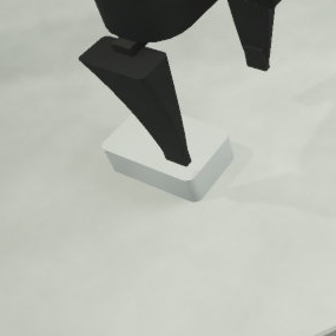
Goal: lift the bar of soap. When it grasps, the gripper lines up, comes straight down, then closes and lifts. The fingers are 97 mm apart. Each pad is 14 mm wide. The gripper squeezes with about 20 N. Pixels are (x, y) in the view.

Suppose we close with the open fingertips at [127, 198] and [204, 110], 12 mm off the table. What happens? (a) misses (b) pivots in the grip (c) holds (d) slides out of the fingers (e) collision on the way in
c
